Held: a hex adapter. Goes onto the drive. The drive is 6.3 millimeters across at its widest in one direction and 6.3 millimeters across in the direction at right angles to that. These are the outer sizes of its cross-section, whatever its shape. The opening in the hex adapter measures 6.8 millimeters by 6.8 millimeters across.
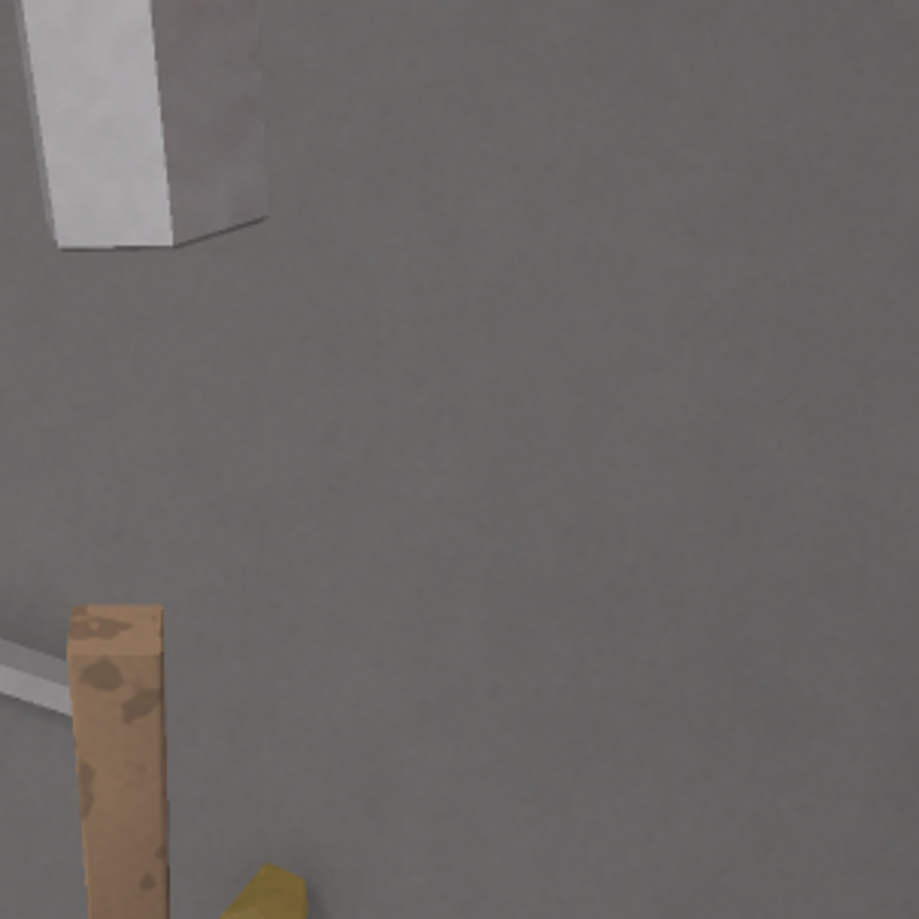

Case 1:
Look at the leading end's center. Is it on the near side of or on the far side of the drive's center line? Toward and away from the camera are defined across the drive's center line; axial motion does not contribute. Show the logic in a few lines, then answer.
Leading end at x=155, y=224, drive at x=115, y=629
Gap along the axis ≈ 25.1 mm
Pushed straight on, it lands at x=164, y=638
Its miss has a component of 10.8 px to the near side
Scale that way ≈ 8.02 px/mm
Offset = 10.8 / 8.02 = 1.3 mm
=> Near side

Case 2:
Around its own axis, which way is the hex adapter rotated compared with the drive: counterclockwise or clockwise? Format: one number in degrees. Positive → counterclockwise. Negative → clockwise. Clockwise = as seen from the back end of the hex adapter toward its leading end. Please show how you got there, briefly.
Across its leading end, its midline runs from x=53, y=227 to x=261, y=222
Matched to the drive, that would run from x=44, y=237 to x=267, y=212
So it's rolled about 20° clockwise
=> -20

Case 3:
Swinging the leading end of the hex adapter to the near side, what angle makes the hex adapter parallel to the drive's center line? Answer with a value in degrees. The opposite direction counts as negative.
-6

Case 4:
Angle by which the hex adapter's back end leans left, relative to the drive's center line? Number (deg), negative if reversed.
+5

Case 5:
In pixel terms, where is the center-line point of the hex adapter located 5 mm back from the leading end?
x=143, y=115

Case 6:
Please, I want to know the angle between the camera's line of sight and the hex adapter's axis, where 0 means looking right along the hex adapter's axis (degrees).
79
